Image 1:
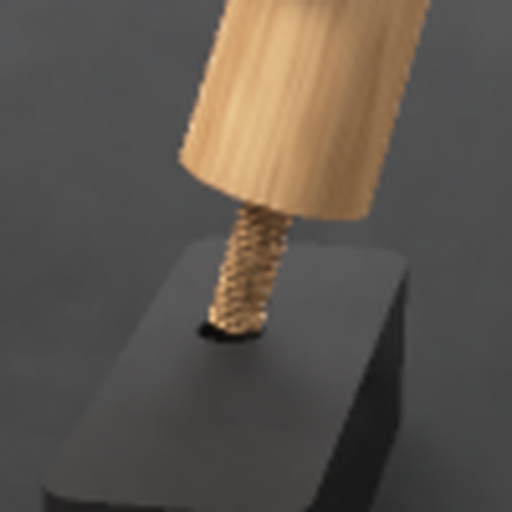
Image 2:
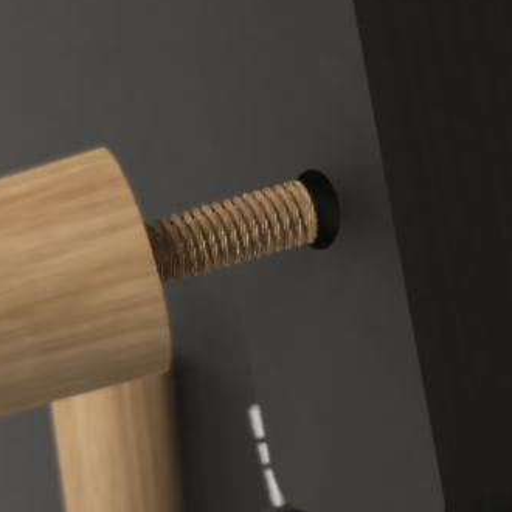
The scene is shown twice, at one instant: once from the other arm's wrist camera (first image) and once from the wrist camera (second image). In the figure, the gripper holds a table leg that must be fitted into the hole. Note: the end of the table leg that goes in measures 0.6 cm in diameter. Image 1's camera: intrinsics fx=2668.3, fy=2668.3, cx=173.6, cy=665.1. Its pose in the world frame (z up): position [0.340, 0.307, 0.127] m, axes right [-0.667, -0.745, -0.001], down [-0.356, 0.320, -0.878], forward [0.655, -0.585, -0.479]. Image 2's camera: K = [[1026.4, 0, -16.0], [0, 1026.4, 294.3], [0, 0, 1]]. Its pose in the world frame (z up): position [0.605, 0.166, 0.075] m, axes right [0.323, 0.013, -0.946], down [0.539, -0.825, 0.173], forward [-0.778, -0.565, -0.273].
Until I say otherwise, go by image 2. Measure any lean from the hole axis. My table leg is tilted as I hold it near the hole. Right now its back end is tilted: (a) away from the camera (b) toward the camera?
a

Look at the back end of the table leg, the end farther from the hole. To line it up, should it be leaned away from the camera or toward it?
Toward it

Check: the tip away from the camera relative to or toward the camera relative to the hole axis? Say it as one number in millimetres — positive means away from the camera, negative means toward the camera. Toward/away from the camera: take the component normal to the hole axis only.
0

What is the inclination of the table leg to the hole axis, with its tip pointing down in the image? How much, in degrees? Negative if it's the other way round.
-6
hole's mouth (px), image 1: (230, 330)
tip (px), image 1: (233, 323)
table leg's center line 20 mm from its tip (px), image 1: (285, 148)
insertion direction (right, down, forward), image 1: [0.00, 0.88, 0.48]
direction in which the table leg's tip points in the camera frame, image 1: [-0.26, 0.87, 0.42]
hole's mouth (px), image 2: (314, 209)
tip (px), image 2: (303, 210)
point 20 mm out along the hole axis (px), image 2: (111, 245)
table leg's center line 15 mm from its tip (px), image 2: (143, 256)
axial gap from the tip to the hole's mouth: 1 mm
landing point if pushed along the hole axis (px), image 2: (312, 209)
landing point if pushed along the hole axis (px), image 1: (233, 331)

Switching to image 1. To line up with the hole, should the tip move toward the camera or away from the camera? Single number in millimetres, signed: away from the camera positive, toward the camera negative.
0

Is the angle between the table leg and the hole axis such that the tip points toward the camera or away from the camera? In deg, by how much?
3° toward

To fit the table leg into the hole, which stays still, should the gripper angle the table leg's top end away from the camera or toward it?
Angle the top end 3 degrees toward the camera.
